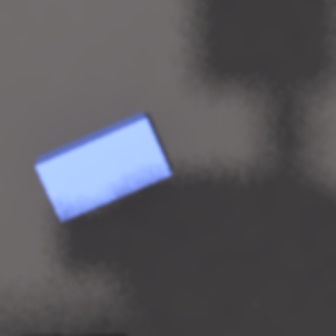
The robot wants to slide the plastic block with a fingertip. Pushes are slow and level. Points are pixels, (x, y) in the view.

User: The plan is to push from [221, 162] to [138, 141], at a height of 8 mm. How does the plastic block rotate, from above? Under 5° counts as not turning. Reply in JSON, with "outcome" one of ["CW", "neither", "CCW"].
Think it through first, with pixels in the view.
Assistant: In the view, it goes mostly left.
The center of mass is at [102, 166].
The push's line passes above the center of mass.
Pushing left, above the center of mass, turns it counterclockwise.
Answer: {"outcome": "CCW"}
